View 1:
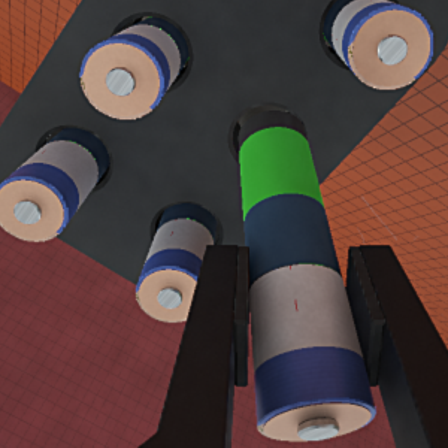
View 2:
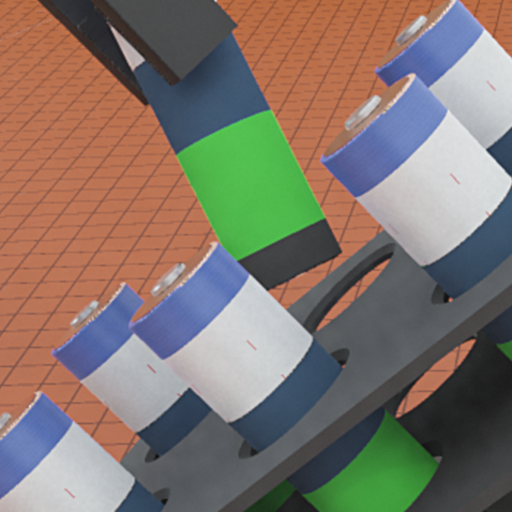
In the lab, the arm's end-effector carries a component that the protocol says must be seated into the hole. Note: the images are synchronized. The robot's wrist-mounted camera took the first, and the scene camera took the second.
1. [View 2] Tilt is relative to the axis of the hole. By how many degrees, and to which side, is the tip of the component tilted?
18° to the left

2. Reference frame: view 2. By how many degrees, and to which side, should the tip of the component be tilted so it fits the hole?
18° to the right

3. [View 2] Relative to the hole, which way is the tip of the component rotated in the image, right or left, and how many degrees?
Left, 18 degrees

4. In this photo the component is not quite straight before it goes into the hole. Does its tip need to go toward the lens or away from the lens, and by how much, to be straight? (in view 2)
Away from the lens, 9°

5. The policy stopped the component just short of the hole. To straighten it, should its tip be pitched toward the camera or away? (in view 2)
Its tip should be pitched away from the camera.

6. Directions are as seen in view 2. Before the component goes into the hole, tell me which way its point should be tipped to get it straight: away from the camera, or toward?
Away

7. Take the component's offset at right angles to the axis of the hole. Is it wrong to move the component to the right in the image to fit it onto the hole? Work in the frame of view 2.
No

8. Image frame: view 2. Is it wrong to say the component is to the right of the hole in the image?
Yes
